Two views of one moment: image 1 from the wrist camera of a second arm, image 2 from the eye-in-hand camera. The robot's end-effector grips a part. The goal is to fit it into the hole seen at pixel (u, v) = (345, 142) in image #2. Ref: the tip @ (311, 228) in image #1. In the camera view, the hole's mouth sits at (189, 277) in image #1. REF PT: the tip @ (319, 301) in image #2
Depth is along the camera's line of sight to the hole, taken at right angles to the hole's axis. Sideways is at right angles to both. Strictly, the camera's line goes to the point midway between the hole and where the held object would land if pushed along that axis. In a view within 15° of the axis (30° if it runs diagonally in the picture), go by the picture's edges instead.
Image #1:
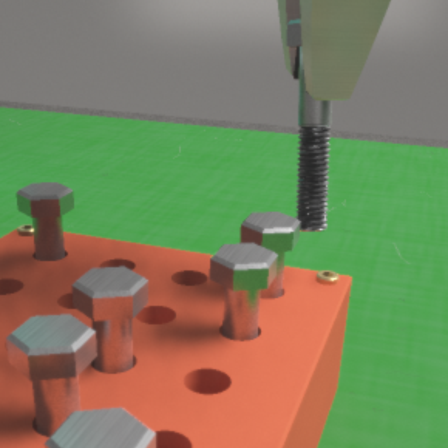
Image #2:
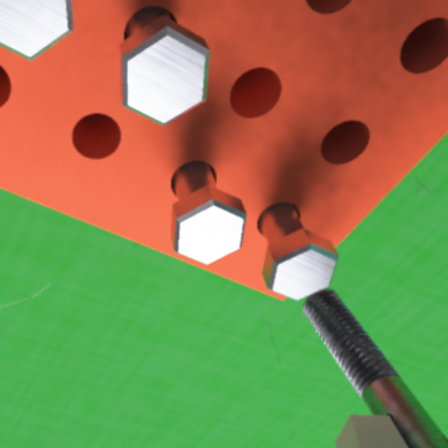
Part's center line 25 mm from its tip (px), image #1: (314, 124)
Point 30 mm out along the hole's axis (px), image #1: (191, 159)
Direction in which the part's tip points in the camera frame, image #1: [0.02, 0.94, 0.35]
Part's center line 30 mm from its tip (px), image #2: (397, 411)
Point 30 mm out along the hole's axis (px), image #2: (411, 236)
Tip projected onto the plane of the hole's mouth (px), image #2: (301, 264)
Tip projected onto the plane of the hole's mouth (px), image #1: (306, 275)
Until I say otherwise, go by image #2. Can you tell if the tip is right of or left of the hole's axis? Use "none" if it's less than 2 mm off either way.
Left
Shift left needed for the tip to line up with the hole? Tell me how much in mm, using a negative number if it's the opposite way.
-18.8
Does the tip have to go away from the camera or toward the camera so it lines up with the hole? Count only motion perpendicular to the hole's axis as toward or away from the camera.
Toward
